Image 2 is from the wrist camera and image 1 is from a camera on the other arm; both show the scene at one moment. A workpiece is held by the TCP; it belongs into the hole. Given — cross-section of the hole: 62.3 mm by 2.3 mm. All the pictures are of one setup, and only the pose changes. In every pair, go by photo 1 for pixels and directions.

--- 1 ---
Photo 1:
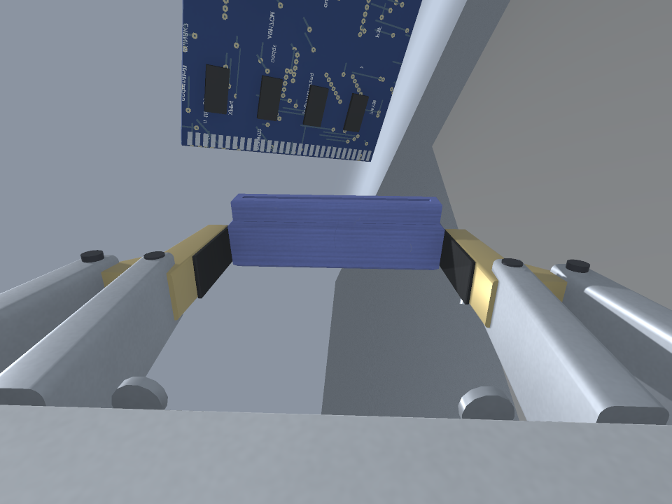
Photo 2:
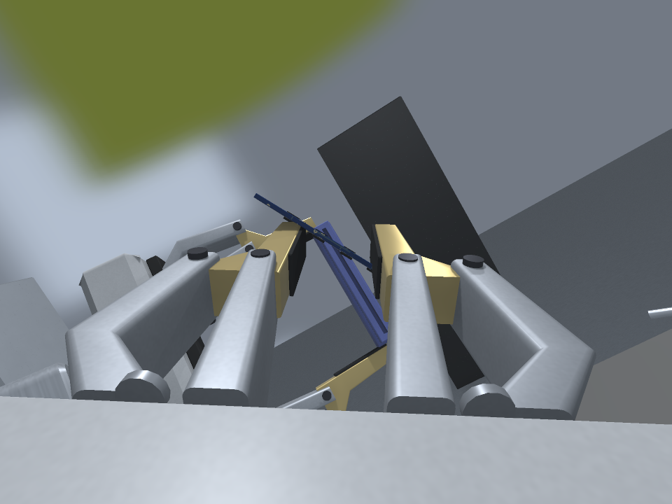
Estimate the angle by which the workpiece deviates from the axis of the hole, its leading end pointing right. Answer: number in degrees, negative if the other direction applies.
-13.5
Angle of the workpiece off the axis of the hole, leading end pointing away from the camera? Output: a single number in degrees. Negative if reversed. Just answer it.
8.1
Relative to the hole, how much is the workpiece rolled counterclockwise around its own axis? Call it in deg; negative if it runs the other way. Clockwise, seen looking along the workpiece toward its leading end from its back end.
28.4
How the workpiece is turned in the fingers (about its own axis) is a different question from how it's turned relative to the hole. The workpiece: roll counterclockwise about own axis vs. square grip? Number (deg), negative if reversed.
-29.9
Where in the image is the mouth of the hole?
[336, 198]
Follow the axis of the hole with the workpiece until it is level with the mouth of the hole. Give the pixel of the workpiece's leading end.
[290, 198]

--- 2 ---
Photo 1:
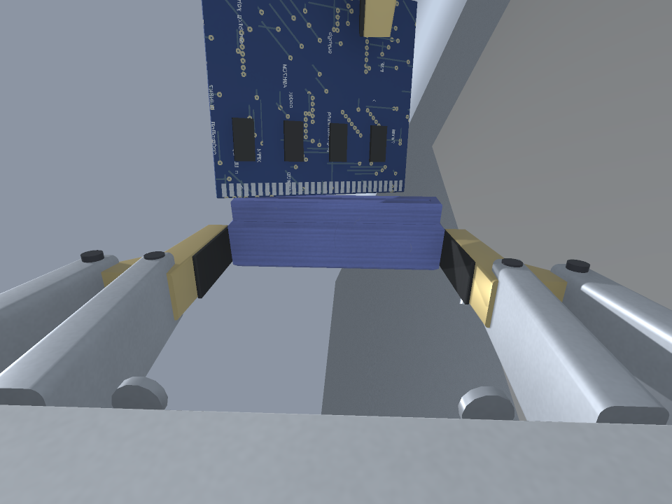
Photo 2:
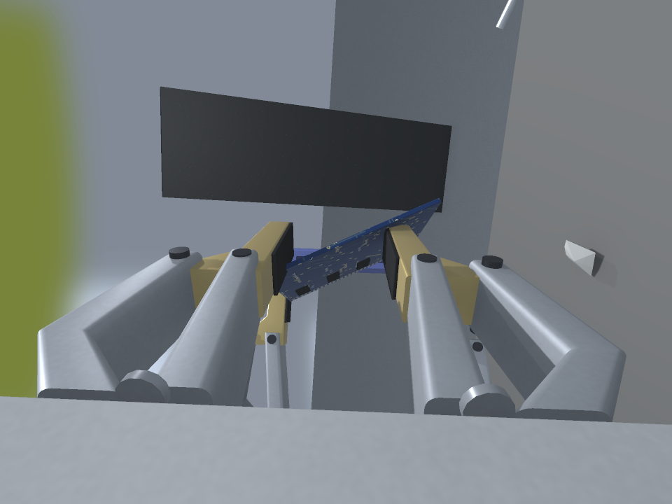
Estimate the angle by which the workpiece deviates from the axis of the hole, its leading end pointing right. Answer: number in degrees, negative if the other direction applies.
-0.8
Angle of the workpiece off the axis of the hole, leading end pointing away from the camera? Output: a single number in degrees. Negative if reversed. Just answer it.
-10.4
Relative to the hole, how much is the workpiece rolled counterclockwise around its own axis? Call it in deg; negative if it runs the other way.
26.1
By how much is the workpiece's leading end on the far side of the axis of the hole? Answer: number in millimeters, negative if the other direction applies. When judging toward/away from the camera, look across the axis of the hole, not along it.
-6
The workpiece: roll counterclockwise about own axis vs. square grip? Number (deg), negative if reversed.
26.1
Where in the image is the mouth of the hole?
[336, 198]
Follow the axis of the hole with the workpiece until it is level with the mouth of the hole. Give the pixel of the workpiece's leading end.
[320, 204]

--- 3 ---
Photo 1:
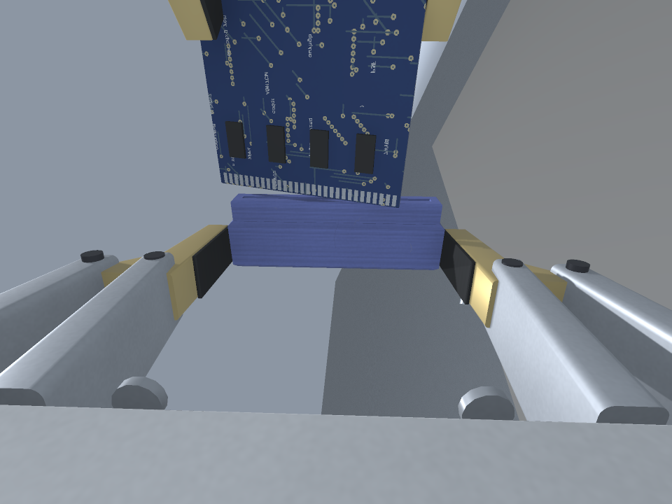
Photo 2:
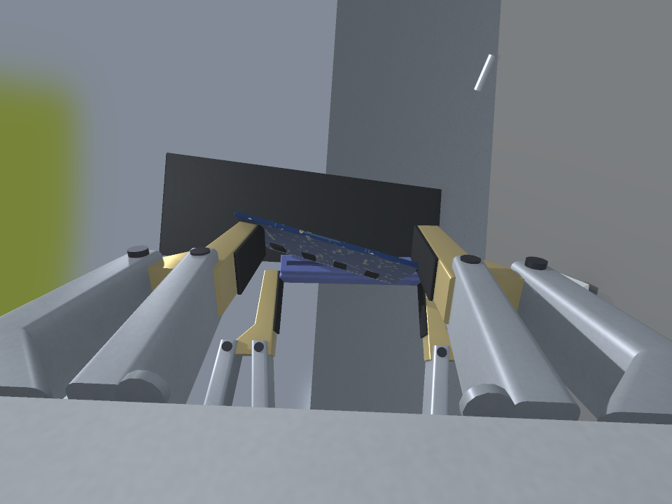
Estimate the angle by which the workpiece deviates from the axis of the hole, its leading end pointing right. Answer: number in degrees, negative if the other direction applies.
-1.0
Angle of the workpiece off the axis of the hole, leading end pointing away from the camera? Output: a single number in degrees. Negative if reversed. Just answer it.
5.0
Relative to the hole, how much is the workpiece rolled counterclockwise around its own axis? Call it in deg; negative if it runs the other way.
-14.8
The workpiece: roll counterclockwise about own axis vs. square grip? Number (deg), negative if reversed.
-14.3
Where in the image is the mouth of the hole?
[336, 198]
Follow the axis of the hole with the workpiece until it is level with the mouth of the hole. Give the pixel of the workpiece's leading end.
[305, 198]

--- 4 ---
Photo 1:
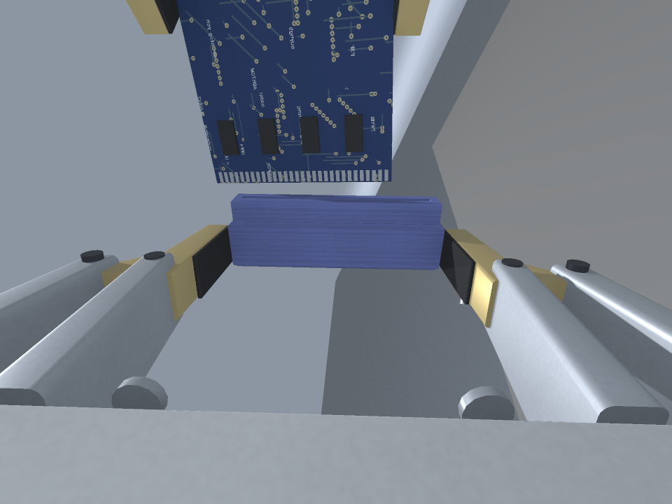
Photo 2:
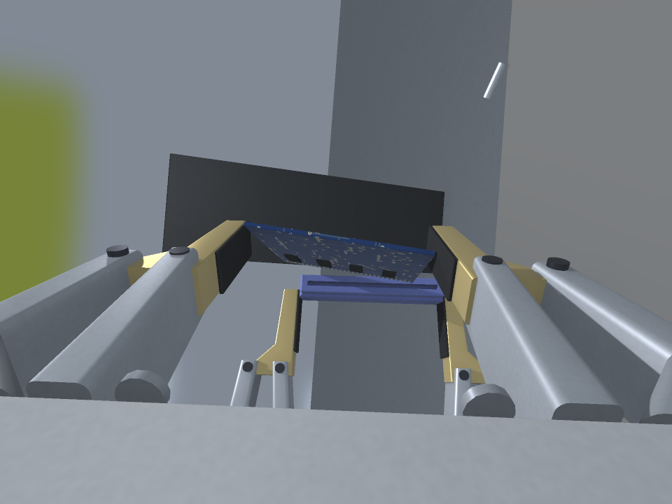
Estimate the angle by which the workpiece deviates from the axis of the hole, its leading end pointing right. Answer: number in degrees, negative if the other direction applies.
4.1
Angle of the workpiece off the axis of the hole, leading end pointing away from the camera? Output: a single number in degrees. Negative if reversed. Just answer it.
1.4
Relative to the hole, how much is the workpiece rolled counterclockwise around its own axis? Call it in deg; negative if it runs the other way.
-8.6
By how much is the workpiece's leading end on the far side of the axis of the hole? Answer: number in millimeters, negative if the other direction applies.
7
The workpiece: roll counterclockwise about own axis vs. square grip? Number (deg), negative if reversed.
-8.6
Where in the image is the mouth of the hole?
[336, 198]
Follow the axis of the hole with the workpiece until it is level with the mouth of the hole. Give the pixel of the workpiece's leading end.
[301, 192]

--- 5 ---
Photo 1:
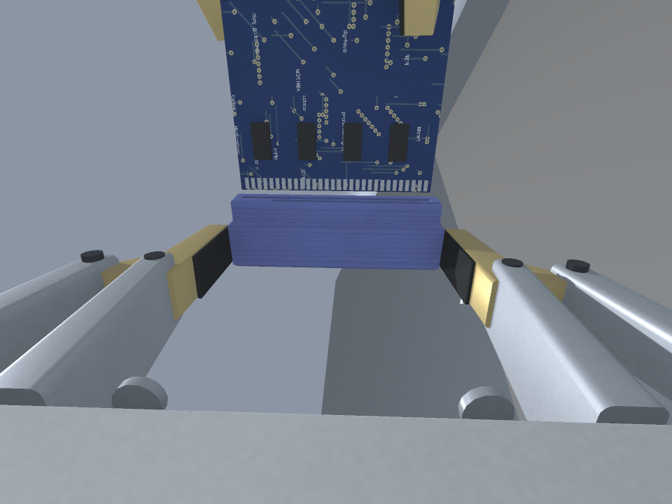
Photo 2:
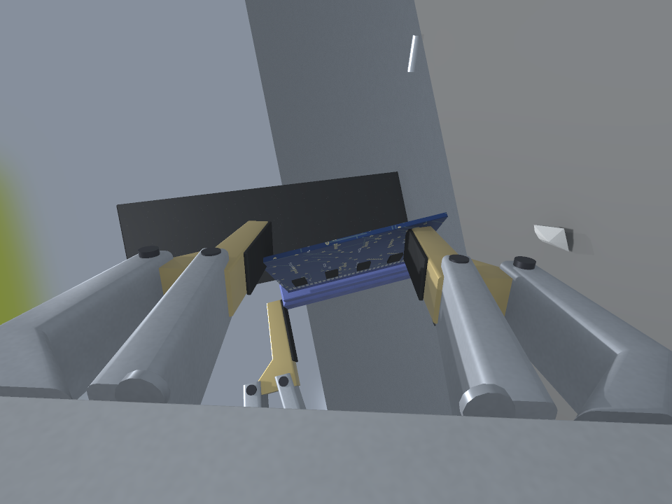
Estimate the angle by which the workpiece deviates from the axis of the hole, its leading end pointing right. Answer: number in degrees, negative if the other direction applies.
0.0
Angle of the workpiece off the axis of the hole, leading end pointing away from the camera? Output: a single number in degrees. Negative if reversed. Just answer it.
0.0
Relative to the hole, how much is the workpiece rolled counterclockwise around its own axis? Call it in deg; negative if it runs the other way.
0.0
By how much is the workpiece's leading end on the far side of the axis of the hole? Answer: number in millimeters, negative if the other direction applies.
0
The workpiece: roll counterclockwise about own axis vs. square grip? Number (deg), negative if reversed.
16.2
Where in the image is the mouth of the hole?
[336, 198]
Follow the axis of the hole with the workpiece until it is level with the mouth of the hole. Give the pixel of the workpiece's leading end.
[335, 198]
